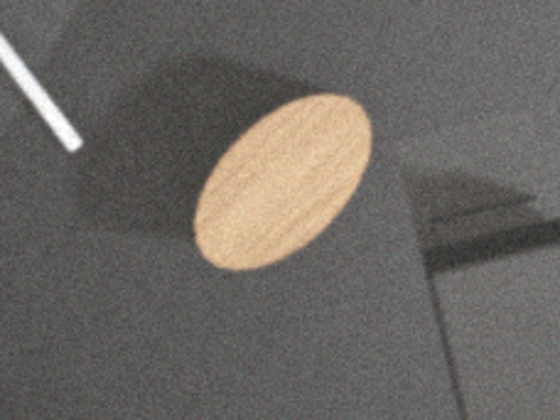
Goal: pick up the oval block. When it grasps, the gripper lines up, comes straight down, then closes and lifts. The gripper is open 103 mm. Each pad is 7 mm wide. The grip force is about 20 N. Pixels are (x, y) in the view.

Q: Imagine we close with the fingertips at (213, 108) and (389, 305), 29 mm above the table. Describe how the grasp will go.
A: It's held firmly, and lifts cleanly.
